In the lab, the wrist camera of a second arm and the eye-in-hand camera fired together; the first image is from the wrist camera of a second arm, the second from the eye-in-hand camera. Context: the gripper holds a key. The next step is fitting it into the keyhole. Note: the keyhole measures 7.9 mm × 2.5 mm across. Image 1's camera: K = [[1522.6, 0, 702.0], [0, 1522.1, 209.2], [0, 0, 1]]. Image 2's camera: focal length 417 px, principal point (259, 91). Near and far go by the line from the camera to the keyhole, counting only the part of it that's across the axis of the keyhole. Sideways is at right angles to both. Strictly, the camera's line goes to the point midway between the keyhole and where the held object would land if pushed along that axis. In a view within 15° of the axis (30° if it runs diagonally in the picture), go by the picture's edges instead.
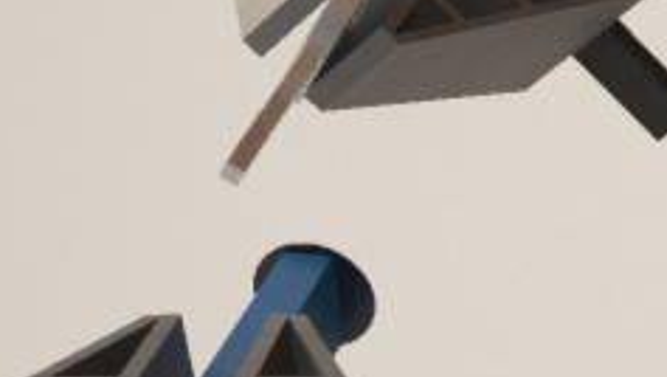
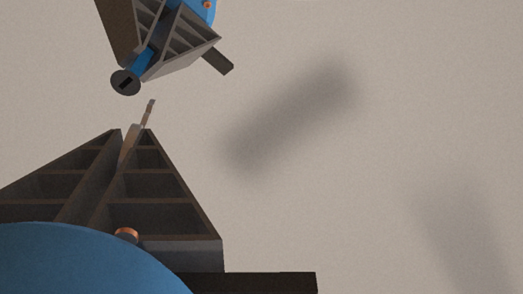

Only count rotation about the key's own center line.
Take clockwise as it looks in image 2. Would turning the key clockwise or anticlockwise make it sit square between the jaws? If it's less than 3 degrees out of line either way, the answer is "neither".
anticlockwise
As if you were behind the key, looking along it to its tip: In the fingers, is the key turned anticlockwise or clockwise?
clockwise
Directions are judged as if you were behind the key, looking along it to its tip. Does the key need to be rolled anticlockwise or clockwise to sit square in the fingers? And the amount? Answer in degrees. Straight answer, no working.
15 degrees anticlockwise
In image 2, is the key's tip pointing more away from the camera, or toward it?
away
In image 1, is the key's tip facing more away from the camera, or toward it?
toward
